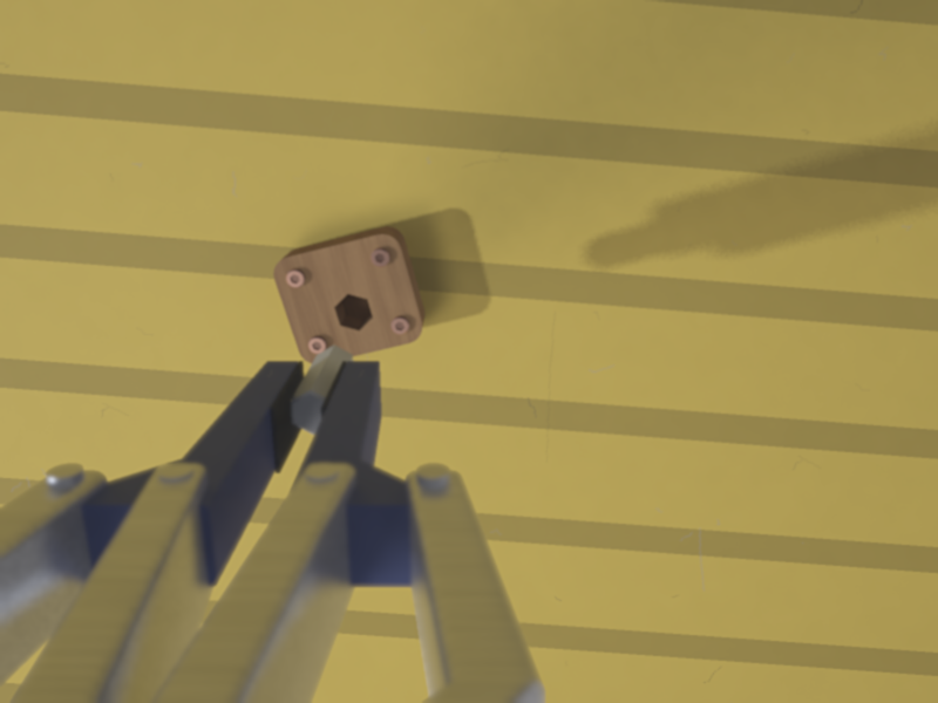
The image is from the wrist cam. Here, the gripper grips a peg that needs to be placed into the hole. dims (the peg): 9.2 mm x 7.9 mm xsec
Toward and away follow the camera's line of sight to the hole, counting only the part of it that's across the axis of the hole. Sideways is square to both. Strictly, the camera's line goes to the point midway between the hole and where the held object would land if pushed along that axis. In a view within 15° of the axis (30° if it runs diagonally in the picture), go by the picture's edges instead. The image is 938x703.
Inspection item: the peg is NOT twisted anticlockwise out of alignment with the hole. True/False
True
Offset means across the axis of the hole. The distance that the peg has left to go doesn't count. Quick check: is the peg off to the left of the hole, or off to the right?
It's off to the right.
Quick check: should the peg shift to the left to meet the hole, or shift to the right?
It should shift to the left.
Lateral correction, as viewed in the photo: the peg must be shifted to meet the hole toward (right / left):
Left
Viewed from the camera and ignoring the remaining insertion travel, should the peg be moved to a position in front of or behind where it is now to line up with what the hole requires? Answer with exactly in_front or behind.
in_front
